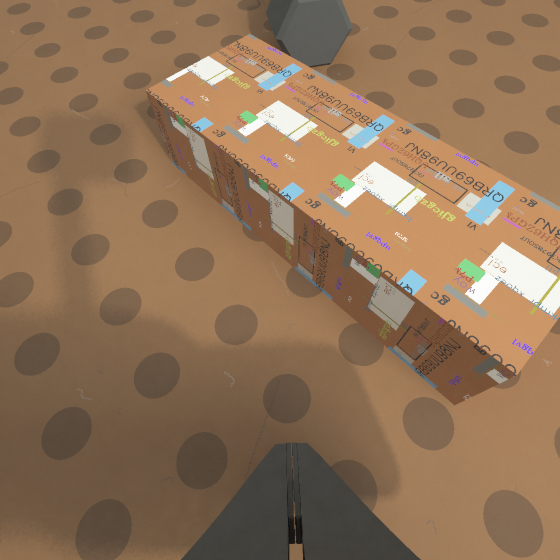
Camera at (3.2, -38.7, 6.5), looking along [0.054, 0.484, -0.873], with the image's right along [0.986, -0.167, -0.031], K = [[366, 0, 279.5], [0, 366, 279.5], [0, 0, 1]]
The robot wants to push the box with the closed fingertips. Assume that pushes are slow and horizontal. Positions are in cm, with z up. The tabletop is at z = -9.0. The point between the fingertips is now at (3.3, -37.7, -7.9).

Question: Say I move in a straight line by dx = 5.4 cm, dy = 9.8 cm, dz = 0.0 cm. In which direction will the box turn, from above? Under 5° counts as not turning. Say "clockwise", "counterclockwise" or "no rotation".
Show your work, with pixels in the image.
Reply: The push goes from (291, 453) to (362, 216).
In the image, it goes mostly up.
The center of mass is at (336, 191). Projected to the push's height, it's at (334, 208).
The push's line passes right of the center of mass.
Pushing up, right of the center of mass, turns it counterclockwise.
Answer: counterclockwise

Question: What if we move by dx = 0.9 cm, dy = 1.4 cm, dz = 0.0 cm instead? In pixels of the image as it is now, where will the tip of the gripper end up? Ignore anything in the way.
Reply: (308, 408)
